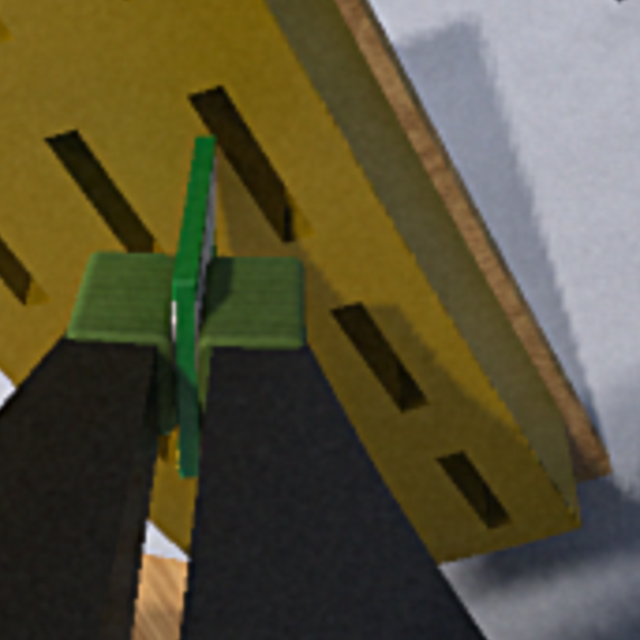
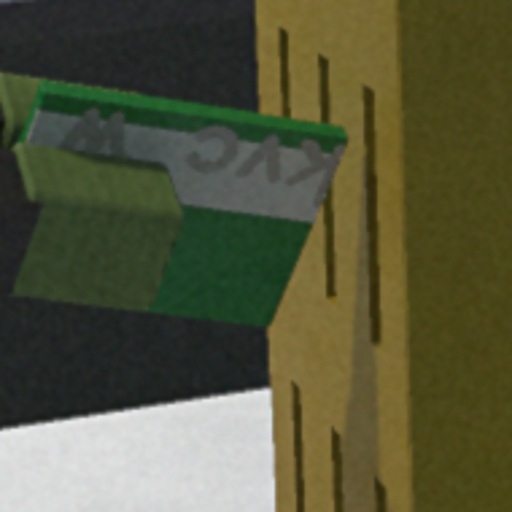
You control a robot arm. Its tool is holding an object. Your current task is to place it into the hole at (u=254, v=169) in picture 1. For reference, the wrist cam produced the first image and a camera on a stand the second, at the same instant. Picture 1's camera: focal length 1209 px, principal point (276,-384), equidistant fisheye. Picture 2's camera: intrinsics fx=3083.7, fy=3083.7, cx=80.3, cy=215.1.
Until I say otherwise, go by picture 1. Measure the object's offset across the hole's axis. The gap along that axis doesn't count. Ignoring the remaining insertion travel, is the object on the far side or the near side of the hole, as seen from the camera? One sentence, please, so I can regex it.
It is on the far side.
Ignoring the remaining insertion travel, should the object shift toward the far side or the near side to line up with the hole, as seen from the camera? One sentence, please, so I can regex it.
It should shift toward the near side.
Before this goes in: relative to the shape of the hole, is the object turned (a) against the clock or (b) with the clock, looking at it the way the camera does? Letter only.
b
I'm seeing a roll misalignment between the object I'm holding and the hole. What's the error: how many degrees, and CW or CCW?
24° CW
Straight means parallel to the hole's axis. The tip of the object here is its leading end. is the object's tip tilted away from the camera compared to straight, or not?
yes
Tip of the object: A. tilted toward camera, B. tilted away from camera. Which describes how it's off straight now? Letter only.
B
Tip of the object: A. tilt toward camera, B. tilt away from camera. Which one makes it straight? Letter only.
A
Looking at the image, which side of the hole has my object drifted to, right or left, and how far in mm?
Left, 4.9 mm
